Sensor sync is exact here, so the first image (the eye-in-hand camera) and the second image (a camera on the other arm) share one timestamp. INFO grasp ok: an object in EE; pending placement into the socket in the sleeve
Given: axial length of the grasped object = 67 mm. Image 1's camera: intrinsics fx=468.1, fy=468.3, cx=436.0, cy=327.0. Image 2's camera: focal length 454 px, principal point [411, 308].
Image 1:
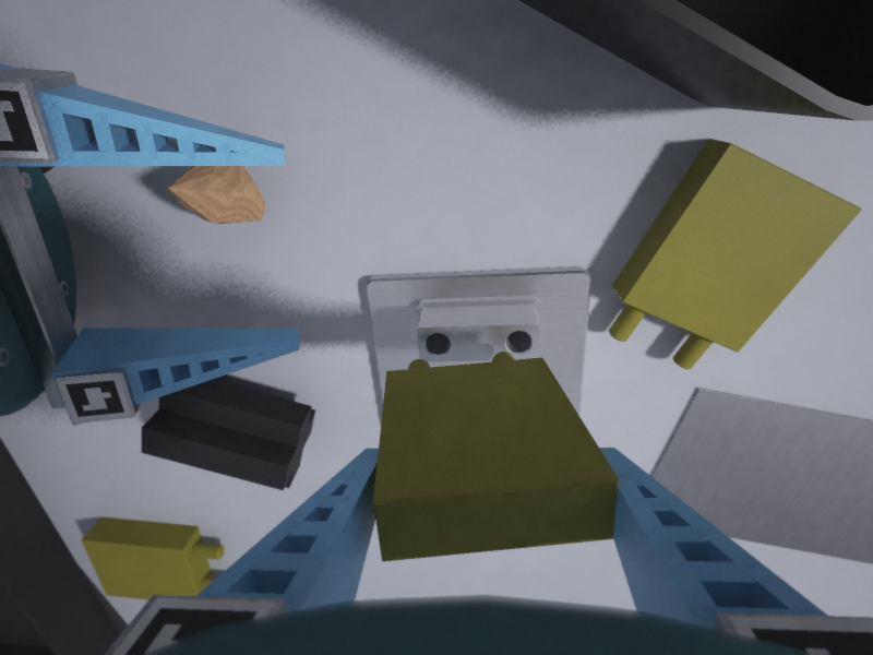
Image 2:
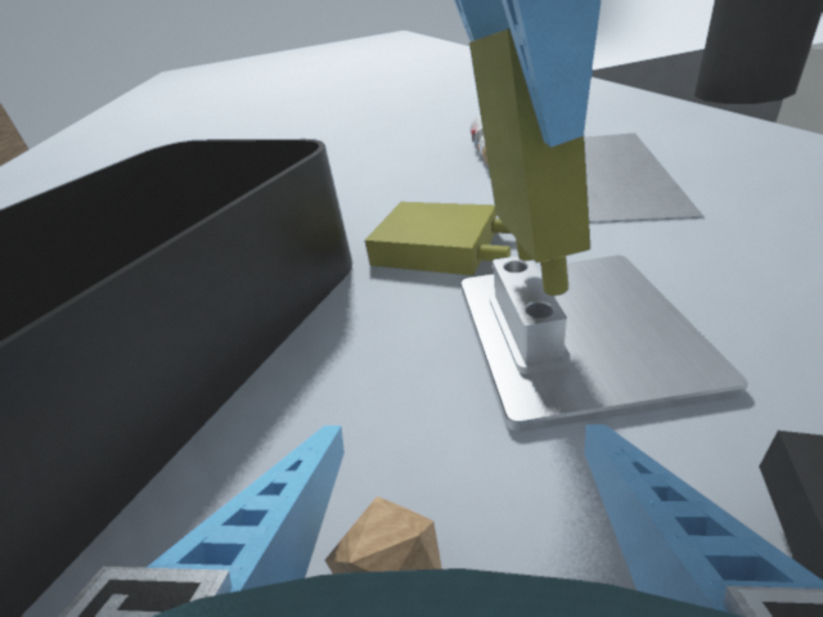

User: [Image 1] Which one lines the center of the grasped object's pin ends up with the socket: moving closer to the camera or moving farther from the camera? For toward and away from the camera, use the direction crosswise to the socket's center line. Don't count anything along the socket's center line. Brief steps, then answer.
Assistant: Image 1: tip at [461, 364], socket at [477, 343]
Image 2: tip at [541, 272], socket at [526, 286]
Let g be the gap along the axis, d the offset away from image 1's camera, and s the offset to the right in image 1
s ≈ -5.2 mm
In image 1 it looks 6.6 mm out along the axis: 0.49 g + 0.87 d + 0.03 s = 6.6
In image 2 it looks 4.3 mm out along the axis: 0.83 g + 0.13 d + 0.54 s = 4.3
Solving: g = 8.1 mm, d = 3.2 mm
Answer: Closer
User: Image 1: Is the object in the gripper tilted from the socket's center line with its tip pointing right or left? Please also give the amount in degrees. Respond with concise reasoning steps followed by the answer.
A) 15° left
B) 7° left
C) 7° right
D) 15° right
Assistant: Tip at [461, 364]
50 mm back along its center line: [484, 464]
If it were straight, that would be at [454, 483]
The difference has a component of 29.7 px right
At about 4.57 px/mm, that's 29.7 / 4.57 = 6.5 mm
Its back end leans asin(6.5 / 50) = 7° that way, so its tip points left
Answer: B
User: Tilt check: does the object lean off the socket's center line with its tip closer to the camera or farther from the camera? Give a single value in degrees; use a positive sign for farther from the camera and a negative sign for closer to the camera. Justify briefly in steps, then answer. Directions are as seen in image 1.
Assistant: Tip at [461, 364]
50 mm back along its center line: [484, 464]
If it were straight, that would be at [454, 483]
The difference has a component of 18.4 px closer to the camera
At about 3.39 px/mm, that's 18.4 / 3.39 = 5.4 mm
Its back end leans asin(5.4 / 50) = 6° that way, so its tip points farther from the camera
Answer: +6
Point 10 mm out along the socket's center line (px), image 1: [477, 359]
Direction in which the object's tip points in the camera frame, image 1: [-0.05, -0.36, 0.93]
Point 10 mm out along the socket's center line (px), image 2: [527, 260]
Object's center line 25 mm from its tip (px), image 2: [532, 195]
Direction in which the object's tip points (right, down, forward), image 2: [0.24, 0.86, 0.46]
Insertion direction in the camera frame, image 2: [0.13, 0.80, 0.58]
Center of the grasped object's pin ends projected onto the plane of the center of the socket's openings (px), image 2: [540, 294]
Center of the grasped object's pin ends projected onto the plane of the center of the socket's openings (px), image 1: [461, 351]
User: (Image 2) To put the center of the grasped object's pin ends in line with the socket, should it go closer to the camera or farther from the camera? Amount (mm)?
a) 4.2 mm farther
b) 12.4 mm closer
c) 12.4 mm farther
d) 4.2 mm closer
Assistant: a
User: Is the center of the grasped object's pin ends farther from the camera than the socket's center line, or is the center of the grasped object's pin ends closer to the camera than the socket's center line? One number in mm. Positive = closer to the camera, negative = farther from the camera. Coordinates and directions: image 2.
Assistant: +4.2
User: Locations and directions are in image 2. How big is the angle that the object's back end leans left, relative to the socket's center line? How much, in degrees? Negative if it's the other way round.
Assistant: +8
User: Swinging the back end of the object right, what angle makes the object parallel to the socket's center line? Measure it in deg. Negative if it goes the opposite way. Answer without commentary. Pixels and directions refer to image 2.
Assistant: +8
